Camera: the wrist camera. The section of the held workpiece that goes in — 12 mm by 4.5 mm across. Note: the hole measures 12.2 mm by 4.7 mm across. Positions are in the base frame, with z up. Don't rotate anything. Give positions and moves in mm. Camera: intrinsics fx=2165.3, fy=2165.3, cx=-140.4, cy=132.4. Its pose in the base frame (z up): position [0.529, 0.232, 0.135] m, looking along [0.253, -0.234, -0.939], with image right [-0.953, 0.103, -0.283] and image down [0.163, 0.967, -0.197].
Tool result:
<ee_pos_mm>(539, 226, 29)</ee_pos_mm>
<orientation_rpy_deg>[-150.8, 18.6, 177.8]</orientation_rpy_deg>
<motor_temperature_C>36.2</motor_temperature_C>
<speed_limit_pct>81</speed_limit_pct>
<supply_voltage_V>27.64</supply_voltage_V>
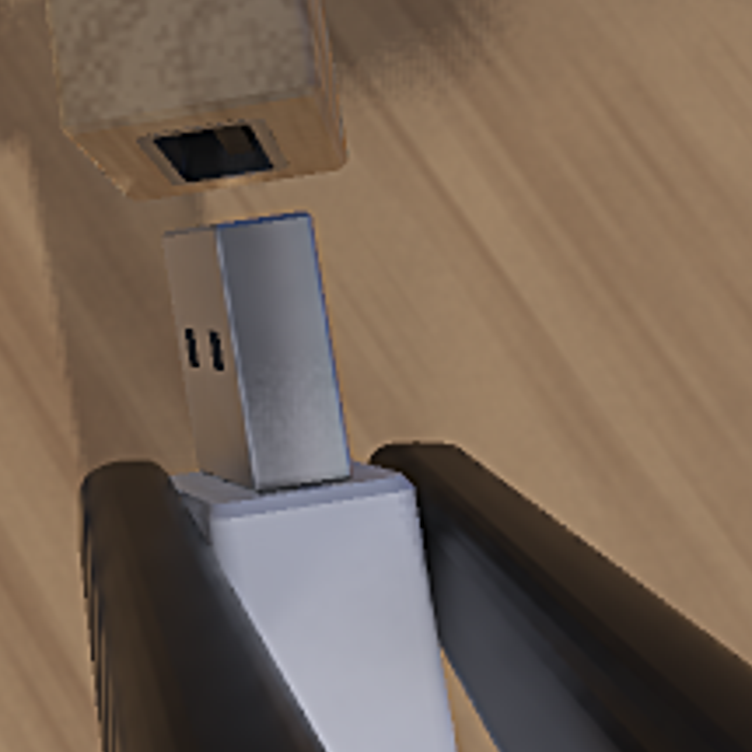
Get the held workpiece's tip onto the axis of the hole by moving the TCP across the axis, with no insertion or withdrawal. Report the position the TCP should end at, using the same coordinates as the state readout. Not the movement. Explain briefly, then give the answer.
Now at (539, 226, 29)
Move by (1, 0, -7)
x: 539 + 1 = 540
y: 226 + 0 = 226
z: 29 - 7 = 22
Final answer: (540, 226, 22)
